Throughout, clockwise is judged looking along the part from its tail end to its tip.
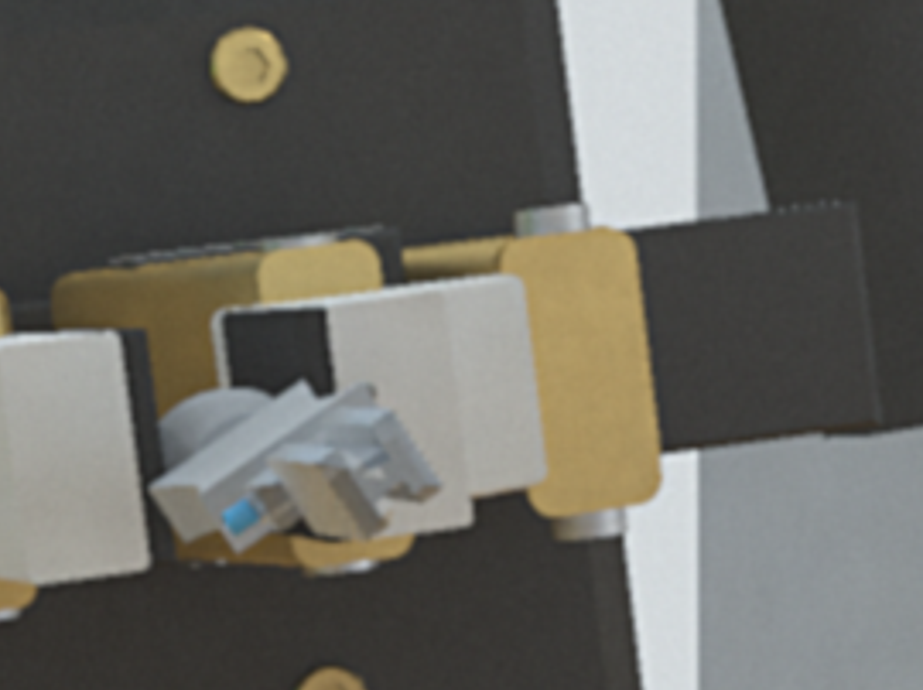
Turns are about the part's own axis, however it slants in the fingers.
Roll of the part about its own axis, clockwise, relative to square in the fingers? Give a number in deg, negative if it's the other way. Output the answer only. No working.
27
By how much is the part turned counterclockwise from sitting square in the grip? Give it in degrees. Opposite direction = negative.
-27
